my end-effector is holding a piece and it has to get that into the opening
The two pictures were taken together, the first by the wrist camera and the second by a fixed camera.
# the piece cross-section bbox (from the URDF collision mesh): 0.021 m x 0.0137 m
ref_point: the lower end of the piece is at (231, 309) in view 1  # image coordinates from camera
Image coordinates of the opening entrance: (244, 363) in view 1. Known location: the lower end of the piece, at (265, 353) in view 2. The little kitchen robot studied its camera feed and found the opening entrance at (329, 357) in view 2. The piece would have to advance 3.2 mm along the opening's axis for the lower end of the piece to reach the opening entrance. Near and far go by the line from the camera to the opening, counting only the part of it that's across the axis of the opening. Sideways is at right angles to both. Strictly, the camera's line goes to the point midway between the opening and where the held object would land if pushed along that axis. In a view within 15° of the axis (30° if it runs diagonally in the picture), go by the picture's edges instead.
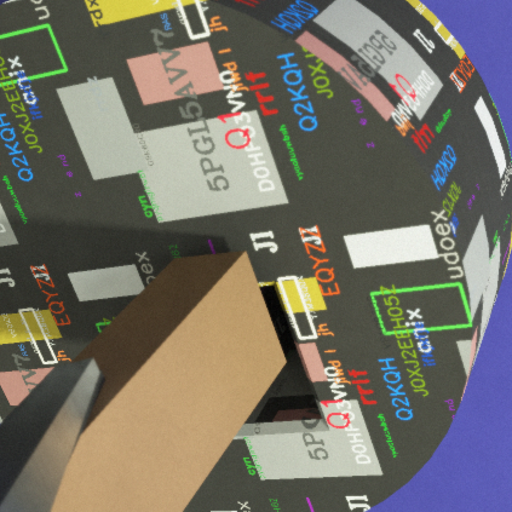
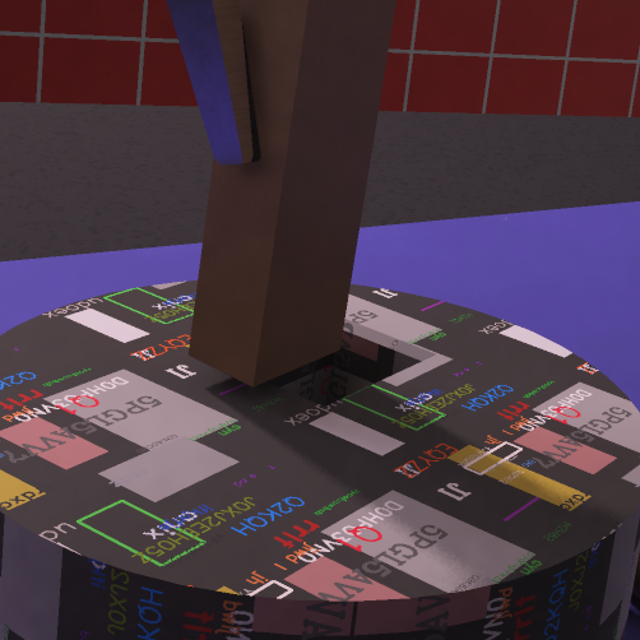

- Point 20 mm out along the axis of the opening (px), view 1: (194, 437)
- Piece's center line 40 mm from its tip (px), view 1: (95, 472)
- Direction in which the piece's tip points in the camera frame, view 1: [0.33, -0.42, 0.85]
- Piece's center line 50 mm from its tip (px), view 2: (308, 58)
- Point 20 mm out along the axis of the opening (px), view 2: (342, 246)
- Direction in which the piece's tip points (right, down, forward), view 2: [-0.19, 0.94, 0.28]
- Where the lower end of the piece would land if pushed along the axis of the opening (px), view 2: (264, 371)
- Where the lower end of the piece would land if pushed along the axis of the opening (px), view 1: (238, 299)
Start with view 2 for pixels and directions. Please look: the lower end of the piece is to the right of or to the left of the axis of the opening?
Left
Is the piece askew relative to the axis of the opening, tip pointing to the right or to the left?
Left
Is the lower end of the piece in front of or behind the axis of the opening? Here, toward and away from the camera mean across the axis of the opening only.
In front
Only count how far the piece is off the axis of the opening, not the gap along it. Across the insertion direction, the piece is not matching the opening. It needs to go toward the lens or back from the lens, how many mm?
Back from the lens, 7.5 mm.
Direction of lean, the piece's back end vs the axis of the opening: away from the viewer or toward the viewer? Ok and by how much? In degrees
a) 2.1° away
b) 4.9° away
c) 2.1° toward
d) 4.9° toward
c
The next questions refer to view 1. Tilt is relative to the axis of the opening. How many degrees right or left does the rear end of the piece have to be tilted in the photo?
2.2° right.
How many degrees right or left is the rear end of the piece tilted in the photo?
2.2° left.
